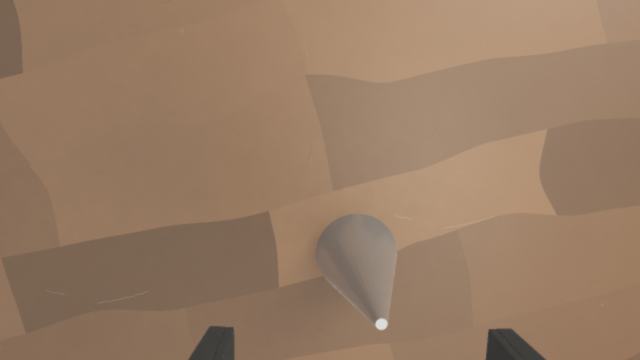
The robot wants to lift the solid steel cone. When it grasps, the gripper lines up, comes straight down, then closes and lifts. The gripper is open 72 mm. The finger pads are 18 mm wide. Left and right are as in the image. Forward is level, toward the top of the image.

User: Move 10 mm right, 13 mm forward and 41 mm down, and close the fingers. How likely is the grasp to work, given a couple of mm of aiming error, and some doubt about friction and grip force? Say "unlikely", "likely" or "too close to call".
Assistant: too close to call

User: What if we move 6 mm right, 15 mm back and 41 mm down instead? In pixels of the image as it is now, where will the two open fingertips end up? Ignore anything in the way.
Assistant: (269, 328) and (450, 330)

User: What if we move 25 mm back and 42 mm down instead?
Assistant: (256, 351) and (435, 352)

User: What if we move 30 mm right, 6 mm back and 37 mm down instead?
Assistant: (332, 312) and (518, 314)

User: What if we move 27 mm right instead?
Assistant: (330, 354) and (576, 356)

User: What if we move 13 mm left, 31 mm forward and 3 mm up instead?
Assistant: (178, 255) and (449, 259)

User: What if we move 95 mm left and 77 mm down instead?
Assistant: (62, 262) and (216, 264)

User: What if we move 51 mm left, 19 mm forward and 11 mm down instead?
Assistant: (69, 278) and (308, 281)

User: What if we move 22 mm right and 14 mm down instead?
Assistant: (311, 330) and (532, 331)
